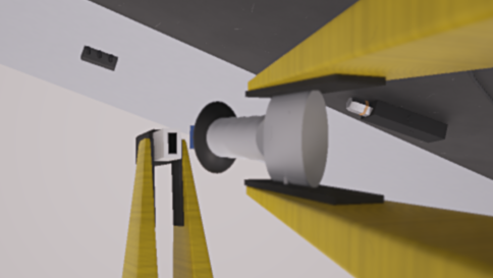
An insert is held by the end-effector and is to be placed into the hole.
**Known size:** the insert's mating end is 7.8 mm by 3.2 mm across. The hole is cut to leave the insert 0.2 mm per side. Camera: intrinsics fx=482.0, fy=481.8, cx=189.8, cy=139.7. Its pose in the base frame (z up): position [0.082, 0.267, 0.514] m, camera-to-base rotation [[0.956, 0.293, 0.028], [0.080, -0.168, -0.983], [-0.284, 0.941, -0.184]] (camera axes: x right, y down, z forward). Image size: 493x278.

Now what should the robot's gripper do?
Swing the insert's rear end 6° up in the image, pivoting on its leading end. Then push it straight in.

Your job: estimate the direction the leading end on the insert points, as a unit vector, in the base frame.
[-0.30, -0.95, -0.09]

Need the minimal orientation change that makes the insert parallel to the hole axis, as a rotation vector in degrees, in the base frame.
[-5, 2, 2]

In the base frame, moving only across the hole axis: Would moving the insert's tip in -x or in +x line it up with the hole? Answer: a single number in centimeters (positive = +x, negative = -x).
-0.02
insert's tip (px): (194, 137)
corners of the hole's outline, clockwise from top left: (167, 132), (177, 132), (177, 154), (167, 154)
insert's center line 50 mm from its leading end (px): (267, 137)
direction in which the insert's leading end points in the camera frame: [-0.33, -0.01, 0.94]
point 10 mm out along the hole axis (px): (180, 140)
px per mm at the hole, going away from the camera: 2.5
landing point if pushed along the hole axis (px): (173, 143)
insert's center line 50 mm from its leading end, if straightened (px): (267, 115)
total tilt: 6°
